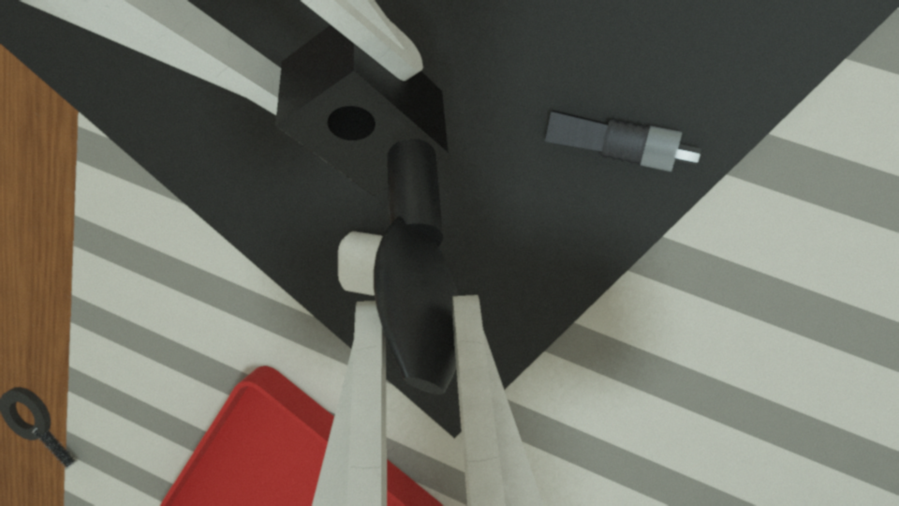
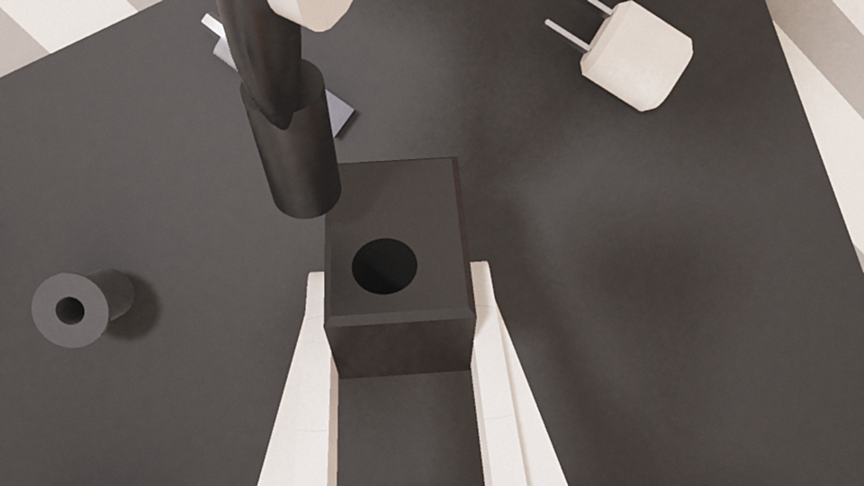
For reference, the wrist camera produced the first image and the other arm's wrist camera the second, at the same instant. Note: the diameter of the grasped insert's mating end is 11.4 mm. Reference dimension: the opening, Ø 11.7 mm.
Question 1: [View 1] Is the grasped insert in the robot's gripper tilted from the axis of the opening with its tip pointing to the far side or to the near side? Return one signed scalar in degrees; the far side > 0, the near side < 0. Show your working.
Tip at (411, 154)
50 mm back along its center line: (422, 349)
If it were straight, that would be at (422, 346)
The difference has a component of 2.6 px to the far side
At about 2.43 px/mm, that's 2.6 / 2.43 = 1.1 mm
Its back end leans asin(1.1 / 50) = 1° that way, so its tip points to the near side
So: -1

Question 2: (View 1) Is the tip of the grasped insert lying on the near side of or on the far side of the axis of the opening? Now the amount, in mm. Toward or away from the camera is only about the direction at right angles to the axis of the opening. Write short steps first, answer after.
View 1: tip at (411, 154), opening at (351, 123)
View 2: tip at (307, 193), opening at (384, 265)
Let g be the gap along the axis, d the offset away from view 1's camera, and s the offset to the right in view 1
s ≈ 14.1 mm
In view 1 it looks 6.6 mm out along the axis: 0.7 g + 0.72 d - 0.04 s = 6.6
In view 2 it looks -11.3 mm across the axis (right is positive): 0.7 d - 0.71 s = -11.3
Solving: g = 12.1 mm, d = -1.8 mm
So: 1.8 mm to the near side

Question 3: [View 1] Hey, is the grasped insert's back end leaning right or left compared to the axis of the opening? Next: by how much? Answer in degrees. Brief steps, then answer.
Tip at (411, 154)
50 mm back along its center line: (422, 349)
If it were straight, that would be at (422, 346)
The difference has a component of 0.4 px right
At about 5.2 px/mm, that's 0.4 / 5.2 = 0.1 mm
Its back end leans asin(0.1 / 50) = 0° that way
So: 0°

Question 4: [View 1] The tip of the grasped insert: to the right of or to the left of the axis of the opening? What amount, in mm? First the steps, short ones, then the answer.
Tip at (411, 154), opening at (351, 123)
Gap along the axis ≈ 12.1 mm
Pushed straight in, it lands at (409, 118)
Its miss has a component of 58.2 px right
Scale that way ≈ 4.13 px/mm
Offset = 58.2 / 4.13 = 14.1 mm
So: 14.1 mm right
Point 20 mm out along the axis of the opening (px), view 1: (350, 186)
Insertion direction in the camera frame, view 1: [-0.07, -0.82, 0.57]
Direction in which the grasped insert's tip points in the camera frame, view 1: [-0.07, -0.83, 0.55]
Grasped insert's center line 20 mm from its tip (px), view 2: (287, 106)
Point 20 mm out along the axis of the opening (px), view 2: (376, 198)
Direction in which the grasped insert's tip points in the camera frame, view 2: [-0.01, 0.56, 0.83]
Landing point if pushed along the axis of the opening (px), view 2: (318, 233)

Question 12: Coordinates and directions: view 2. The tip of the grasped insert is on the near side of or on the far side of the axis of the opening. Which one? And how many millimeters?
9.5 mm to the far side
